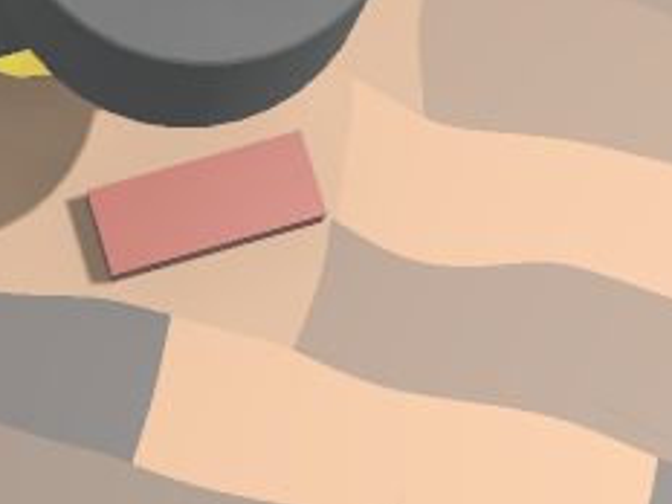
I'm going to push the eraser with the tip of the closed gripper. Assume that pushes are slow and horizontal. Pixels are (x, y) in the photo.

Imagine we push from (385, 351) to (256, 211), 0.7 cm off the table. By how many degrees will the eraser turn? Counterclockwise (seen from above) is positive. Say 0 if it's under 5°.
9
